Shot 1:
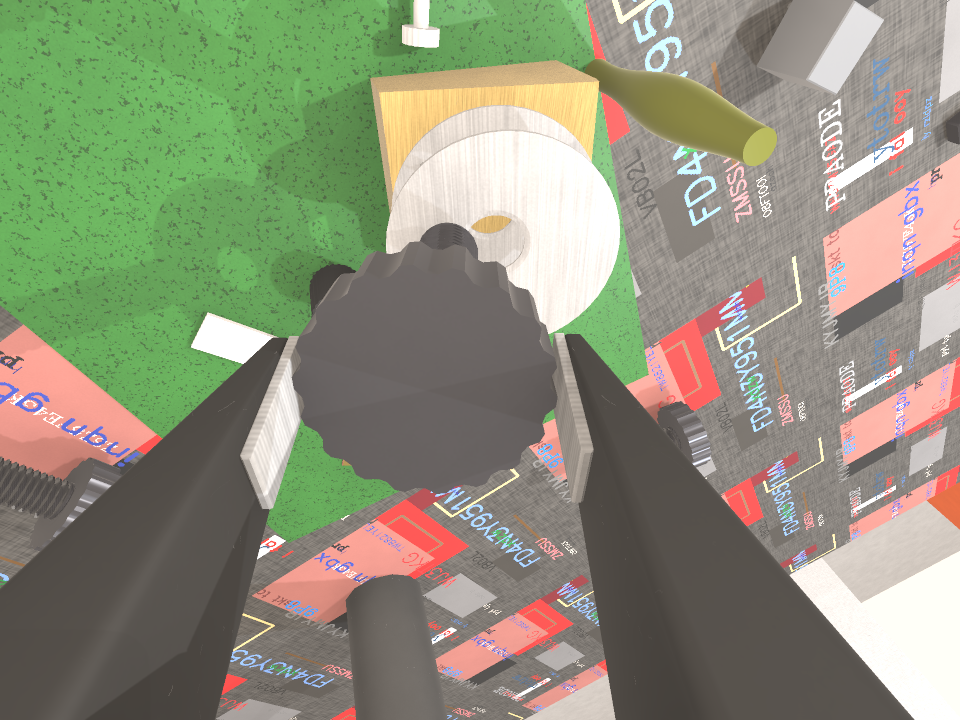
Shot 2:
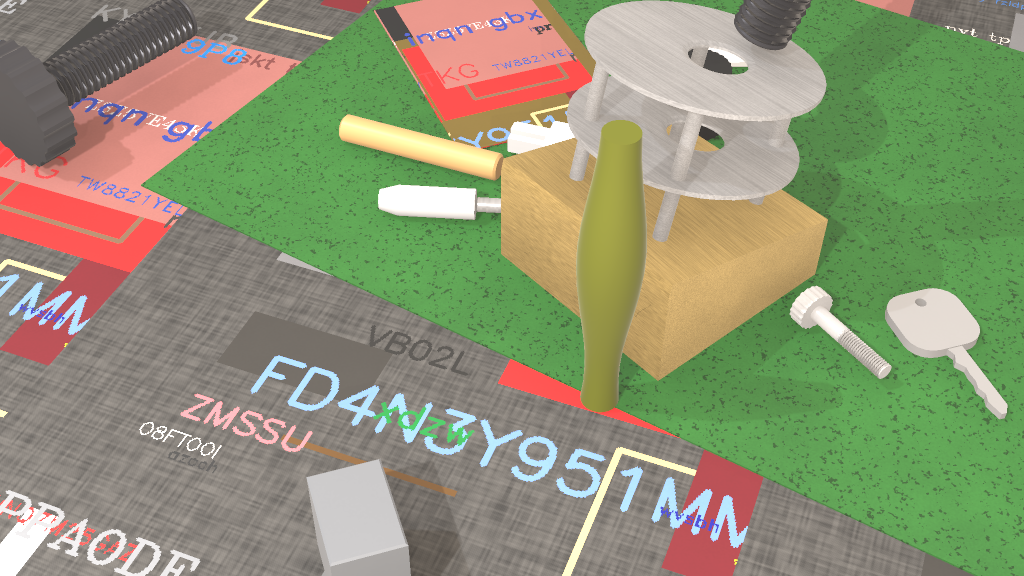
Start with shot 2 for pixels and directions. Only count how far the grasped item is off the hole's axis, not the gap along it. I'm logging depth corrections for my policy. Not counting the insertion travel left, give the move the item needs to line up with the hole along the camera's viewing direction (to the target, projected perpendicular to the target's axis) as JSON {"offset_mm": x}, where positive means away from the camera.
{"offset_mm": -12.2}

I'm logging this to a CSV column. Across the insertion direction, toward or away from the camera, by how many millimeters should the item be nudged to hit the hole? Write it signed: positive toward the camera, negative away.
12.2

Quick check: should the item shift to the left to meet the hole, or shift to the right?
It should shift to the left.

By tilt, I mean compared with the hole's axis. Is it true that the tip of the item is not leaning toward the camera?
Yes

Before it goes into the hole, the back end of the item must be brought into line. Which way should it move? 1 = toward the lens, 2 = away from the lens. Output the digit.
2

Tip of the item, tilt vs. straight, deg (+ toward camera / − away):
-3.9°

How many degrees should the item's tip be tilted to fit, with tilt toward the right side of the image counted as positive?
10.7°
